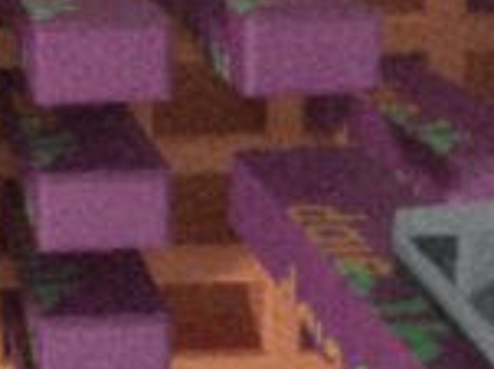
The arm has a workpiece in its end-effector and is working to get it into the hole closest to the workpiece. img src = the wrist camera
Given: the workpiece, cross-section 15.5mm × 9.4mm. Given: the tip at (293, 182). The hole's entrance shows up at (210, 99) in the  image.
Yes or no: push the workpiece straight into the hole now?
Yes. It's lined up and straight, so guide it straight in.
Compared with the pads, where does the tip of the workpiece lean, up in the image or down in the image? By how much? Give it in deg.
0°
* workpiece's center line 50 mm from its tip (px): (450, 346)
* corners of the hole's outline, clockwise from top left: (153, 64), (269, 60), (268, 134), (153, 138)
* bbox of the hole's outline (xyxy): [153, 60, 269, 138]
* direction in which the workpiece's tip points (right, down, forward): [0.00, -0.20, 0.98]
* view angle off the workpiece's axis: 23°
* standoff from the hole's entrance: 45 mm
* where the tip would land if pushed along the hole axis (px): (212, 99)
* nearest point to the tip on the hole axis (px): (290, 182)
